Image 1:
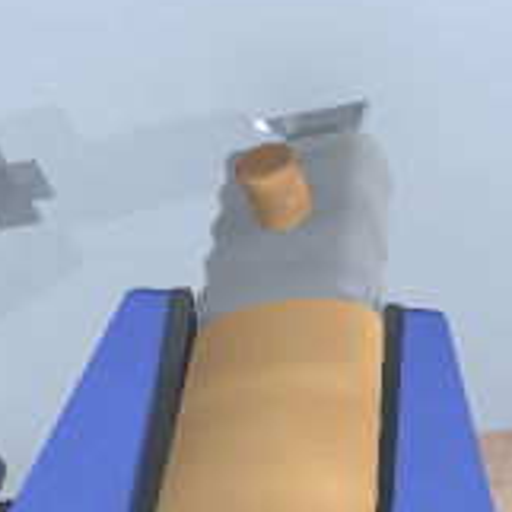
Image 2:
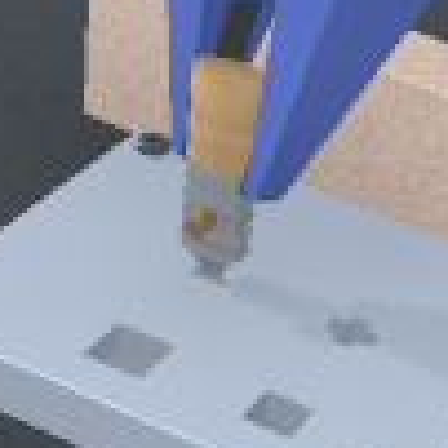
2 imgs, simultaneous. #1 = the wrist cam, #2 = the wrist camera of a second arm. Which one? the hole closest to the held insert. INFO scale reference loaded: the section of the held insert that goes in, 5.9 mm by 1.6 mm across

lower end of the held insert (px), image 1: [316, 130]
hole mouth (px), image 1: [318, 128]
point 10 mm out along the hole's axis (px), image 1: [304, 231]
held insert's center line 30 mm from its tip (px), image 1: [265, 503]
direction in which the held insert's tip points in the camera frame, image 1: [0.01, -0.72, 0.69]
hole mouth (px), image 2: [211, 275]
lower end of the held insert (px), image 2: [210, 273]
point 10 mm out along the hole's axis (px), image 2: [217, 217]
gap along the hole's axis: 1 mm
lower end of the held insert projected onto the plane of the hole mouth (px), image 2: [210, 276]
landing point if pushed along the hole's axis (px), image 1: [316, 124]
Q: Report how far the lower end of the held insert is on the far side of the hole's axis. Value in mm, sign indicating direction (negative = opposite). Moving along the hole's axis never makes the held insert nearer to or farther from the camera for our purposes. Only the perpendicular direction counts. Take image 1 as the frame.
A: 0
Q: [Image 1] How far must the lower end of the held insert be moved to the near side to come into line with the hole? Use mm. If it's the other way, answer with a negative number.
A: 0
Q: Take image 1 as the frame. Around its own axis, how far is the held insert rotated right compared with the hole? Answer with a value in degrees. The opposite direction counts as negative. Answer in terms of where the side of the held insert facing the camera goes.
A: 0
